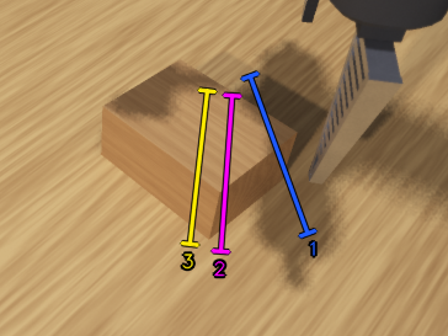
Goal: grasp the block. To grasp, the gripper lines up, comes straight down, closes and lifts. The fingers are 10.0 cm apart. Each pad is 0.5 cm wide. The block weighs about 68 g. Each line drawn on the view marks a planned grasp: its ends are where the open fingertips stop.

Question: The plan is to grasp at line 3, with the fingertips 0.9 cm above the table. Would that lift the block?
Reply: Yes
